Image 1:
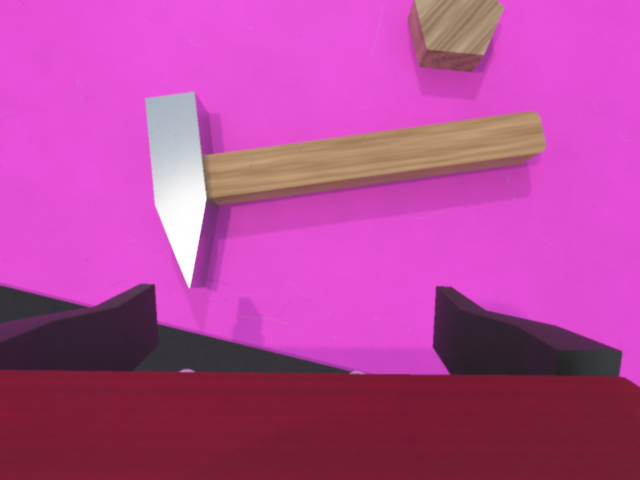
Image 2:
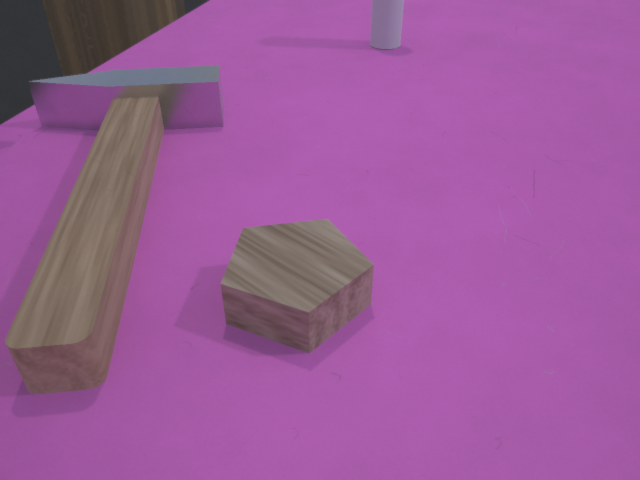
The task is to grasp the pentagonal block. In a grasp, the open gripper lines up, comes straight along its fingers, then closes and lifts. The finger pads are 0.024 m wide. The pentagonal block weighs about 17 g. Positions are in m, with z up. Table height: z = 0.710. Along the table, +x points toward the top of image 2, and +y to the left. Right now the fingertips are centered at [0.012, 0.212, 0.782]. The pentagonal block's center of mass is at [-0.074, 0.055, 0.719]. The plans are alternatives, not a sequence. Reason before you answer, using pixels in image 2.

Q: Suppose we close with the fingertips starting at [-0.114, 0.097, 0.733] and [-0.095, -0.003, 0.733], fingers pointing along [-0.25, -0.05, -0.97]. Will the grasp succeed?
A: Open fingertips: [135, 335] and [489, 287]
Their height above the table: 0.023 m
Way in: clear.
Between the pads: nothing. They close 0.002 m short of it.
Answer: No

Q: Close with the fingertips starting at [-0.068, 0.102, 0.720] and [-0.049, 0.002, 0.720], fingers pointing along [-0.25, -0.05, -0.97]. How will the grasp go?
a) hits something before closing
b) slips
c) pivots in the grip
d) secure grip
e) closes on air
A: Open fingertips: [162, 265] and [439, 233]
Their height above the table: 0.010 m
Way in: clear.
The fingers overlap it by 0.009 m from their tips.
Width at the pads: 0.041 m
Once gripped, the pads press on it about 20° from head-on.
Weight: about 17 g
Center of mass: [295, 278]
The pads can hold that.
Answer: d

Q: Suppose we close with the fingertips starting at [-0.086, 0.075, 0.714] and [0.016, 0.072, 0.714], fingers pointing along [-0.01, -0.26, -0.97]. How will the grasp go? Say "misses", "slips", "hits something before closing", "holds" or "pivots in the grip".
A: Open fingertips: [236, 313] and [266, 164]
Their height above the table: 0.004 m
Way in: a finger hits the pentagonal block at [220, 284].
Answer: hits something before closing

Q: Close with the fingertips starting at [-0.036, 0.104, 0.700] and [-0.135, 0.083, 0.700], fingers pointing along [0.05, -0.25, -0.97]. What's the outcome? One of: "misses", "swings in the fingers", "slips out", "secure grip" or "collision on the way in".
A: Open fingertips: [184, 253] and [189, 476]
Their height above the table: -0.010 m
Way in: a finger hits the hammer at [120, 199].
Answer: collision on the way in
